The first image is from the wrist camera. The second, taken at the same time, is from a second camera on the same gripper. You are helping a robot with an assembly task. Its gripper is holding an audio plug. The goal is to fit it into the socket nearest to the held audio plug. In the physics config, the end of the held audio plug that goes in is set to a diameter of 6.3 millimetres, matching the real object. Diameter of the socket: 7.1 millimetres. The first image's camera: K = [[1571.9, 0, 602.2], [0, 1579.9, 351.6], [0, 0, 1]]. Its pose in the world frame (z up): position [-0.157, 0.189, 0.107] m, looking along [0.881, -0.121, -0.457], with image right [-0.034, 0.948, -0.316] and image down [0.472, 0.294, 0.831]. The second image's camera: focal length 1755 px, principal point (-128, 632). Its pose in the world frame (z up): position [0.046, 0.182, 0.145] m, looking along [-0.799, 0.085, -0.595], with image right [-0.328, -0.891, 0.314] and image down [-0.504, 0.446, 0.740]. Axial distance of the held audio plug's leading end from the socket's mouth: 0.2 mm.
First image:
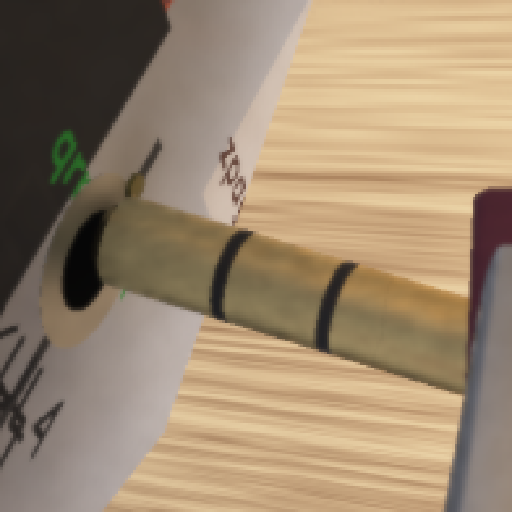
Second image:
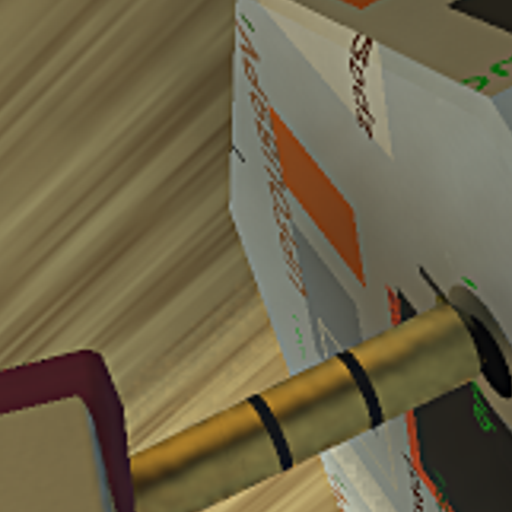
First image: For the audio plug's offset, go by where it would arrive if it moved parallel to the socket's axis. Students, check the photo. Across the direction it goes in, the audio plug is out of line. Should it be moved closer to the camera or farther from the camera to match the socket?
Closer
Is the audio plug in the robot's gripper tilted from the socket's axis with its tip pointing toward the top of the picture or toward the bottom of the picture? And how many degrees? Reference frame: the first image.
0°
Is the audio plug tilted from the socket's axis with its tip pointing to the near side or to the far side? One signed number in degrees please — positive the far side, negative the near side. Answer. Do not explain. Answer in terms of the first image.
0
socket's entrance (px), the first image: (89, 260)
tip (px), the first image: (109, 237)
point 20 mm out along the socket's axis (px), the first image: (365, 348)
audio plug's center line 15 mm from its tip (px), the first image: (313, 299)
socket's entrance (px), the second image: (489, 357)
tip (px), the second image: (470, 334)
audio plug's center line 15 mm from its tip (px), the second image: (291, 422)
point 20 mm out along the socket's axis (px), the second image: (250, 476)
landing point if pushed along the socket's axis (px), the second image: (472, 333)
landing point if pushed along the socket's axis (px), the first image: (107, 236)
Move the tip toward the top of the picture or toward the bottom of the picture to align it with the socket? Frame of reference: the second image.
down
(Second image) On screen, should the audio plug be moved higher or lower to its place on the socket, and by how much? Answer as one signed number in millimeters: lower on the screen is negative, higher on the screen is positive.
-2 mm
